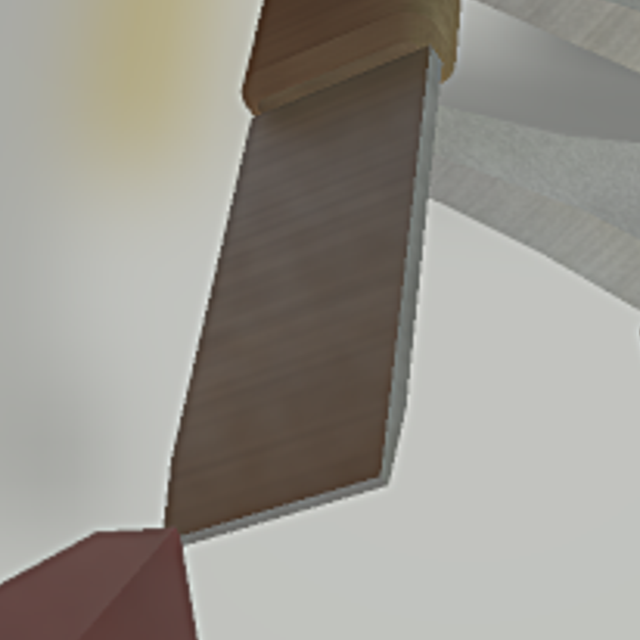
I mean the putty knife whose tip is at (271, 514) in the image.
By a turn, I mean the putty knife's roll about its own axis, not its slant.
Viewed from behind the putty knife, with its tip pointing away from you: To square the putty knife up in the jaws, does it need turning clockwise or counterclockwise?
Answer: clockwise
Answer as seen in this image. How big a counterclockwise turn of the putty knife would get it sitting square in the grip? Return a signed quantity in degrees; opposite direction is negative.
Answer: +27.5
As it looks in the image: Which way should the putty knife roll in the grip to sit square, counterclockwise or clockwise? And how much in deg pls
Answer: counterclockwise, 27.5°
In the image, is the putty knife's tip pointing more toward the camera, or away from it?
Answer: toward
